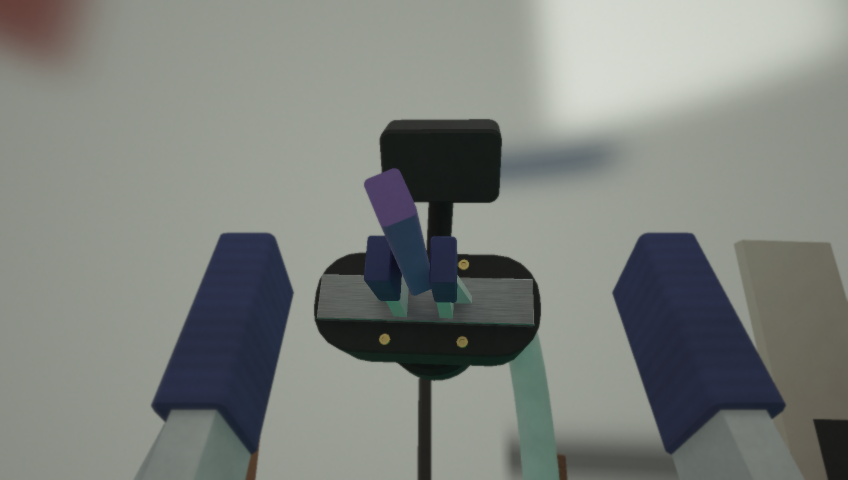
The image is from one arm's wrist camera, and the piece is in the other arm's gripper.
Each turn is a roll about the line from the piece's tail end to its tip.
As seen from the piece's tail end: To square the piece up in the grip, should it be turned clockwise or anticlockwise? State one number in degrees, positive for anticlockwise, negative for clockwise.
+25

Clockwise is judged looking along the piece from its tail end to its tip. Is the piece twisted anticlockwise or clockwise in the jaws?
Clockwise

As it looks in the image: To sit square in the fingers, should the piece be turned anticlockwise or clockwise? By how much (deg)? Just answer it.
Clockwise, 25°

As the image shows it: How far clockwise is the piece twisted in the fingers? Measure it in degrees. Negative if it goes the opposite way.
-25
